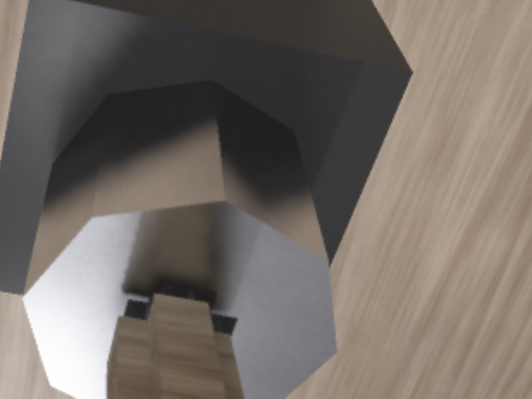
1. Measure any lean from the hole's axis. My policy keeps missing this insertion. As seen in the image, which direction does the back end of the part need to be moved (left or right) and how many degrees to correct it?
Left, 3.5 degrees

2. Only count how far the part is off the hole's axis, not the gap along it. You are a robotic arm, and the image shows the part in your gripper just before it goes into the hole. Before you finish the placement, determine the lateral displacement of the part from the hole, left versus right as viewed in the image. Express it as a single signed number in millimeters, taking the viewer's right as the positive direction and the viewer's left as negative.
-2 mm

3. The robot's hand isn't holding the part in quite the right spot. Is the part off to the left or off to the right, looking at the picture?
It's off to the left.

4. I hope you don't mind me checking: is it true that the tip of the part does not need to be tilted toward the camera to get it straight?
No
